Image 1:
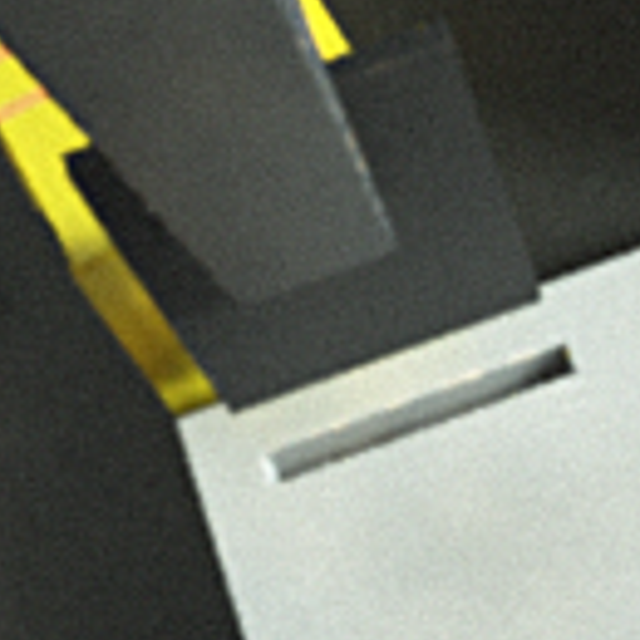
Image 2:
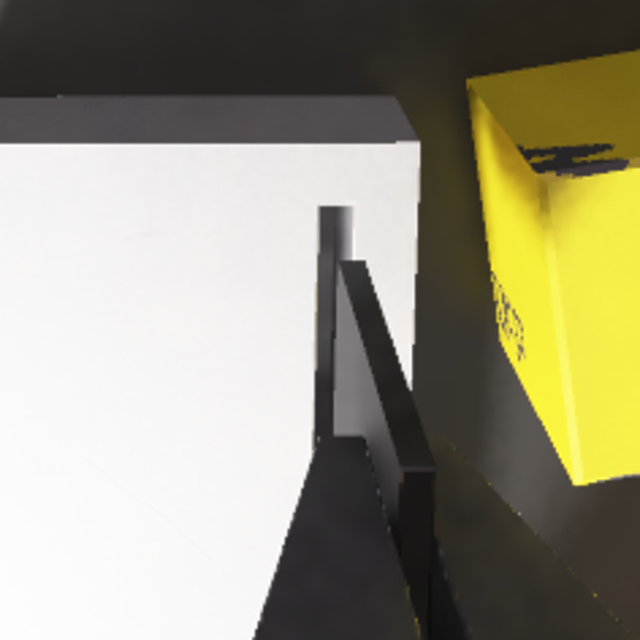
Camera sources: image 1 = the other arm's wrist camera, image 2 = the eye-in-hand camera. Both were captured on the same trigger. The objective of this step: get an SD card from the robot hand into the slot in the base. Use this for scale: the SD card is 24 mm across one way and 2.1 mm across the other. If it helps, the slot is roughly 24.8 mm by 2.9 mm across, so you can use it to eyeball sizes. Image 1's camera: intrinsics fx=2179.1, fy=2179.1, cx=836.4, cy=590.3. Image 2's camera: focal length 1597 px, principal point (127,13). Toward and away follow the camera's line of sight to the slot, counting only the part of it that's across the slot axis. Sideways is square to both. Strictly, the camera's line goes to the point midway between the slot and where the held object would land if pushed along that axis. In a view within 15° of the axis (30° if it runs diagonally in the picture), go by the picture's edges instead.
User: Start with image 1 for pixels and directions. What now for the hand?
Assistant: It's lined up and straight, so push it straight in.
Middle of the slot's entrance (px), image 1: (419,412)
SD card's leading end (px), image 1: (385,347)
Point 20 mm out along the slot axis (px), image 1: (355,284)
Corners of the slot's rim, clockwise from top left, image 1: (262,453), (563,341), (575,372), (273,484)
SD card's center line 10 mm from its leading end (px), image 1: (350,279)
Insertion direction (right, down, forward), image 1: [0.05, 0.37, 0.93]
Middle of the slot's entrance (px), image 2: (333,342)
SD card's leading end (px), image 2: (347,402)
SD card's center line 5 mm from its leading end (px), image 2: (354,432)
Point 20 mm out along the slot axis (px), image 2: (365,459)
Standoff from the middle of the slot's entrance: 11 mm
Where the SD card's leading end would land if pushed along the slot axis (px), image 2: (330,341)
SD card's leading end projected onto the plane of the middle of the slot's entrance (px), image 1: (419,415)
